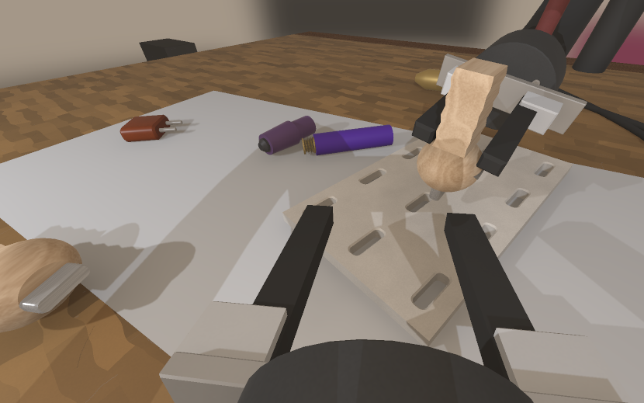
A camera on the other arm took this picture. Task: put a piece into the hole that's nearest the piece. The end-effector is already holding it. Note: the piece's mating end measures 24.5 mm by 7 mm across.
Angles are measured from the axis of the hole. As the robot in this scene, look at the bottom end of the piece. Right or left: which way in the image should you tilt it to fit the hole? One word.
right
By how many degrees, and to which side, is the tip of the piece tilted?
5° to the left
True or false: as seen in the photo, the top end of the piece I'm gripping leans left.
False
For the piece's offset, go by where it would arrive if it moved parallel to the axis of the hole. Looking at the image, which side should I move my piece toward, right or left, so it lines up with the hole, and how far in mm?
Left, 11.6 mm
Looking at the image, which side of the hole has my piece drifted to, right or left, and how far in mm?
Right, 11.6 mm
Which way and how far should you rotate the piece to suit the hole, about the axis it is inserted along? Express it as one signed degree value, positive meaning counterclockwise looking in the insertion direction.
-10°
